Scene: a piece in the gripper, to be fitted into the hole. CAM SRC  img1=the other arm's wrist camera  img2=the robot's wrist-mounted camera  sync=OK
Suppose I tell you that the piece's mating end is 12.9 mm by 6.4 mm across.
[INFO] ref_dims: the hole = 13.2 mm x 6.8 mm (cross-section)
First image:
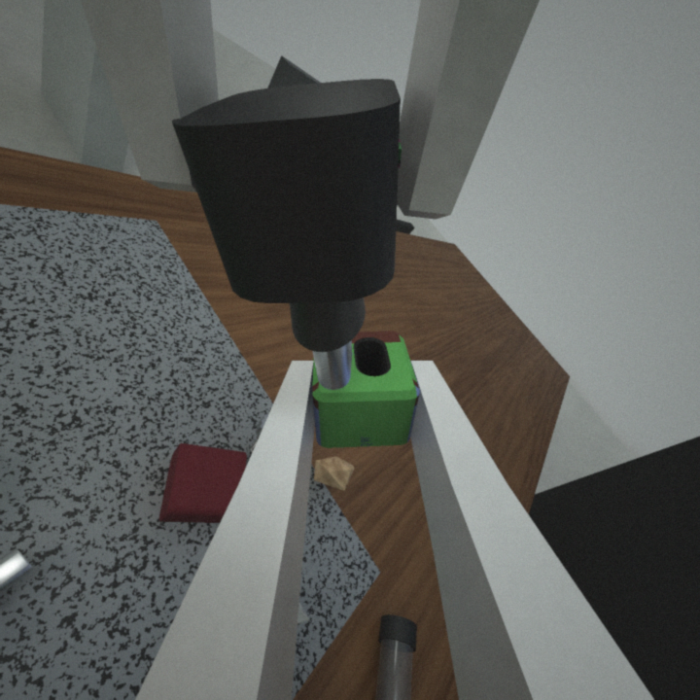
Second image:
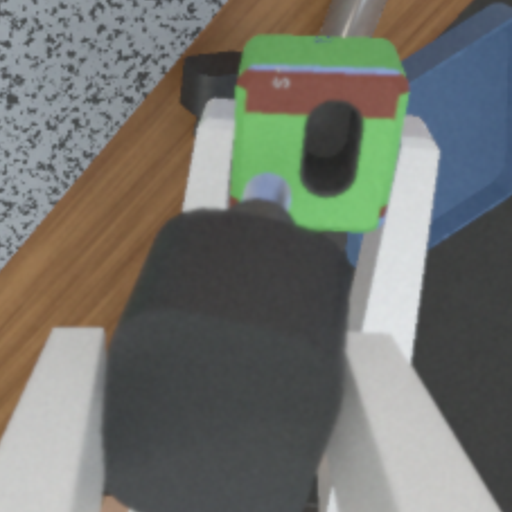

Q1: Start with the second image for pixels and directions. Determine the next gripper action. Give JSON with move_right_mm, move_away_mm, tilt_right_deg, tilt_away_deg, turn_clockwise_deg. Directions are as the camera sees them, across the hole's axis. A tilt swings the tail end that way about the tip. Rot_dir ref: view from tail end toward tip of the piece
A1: {"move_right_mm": 9.2, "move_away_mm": -7.2, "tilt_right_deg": 5, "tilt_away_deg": -4, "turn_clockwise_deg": -7}
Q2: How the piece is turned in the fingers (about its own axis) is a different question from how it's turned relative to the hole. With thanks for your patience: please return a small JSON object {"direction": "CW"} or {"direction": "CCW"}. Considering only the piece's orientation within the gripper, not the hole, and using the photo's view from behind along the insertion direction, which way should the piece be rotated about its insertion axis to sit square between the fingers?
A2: {"direction": "CCW"}
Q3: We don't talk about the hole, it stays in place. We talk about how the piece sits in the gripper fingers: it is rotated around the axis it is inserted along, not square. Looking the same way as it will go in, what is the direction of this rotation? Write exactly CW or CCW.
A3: CW
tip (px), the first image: [336, 367]
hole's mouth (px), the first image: [371, 355]
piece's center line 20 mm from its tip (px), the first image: [324, 282]
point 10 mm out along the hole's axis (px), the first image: [374, 319]
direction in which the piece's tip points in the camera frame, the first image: [0.07, 0.72, 0.69]
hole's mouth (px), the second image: [330, 150]
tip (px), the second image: [263, 211]
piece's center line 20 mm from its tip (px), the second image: [243, 294]
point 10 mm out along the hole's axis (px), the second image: [333, 180]
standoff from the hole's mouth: 4 mm
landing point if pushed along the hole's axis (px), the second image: [264, 200]
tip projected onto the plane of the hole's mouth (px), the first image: [336, 380]
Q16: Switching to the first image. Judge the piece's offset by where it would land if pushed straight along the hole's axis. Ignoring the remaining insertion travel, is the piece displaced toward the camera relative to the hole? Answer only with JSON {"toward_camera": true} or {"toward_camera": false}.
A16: {"toward_camera": true}
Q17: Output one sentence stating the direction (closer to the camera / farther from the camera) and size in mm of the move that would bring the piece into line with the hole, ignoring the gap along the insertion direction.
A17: Move it 9 mm farther from the camera.
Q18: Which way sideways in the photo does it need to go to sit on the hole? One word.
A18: right
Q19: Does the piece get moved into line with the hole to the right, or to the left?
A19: right
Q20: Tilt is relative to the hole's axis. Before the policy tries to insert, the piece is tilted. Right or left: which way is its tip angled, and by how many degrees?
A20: Right, 4 degrees
